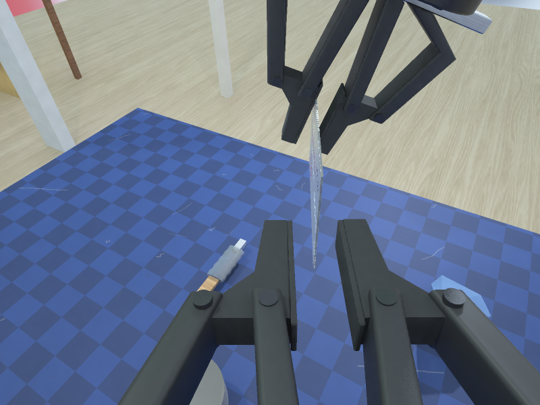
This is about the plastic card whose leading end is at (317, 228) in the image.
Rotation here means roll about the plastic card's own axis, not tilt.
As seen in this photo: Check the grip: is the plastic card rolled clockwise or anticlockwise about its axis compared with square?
Anticlockwise
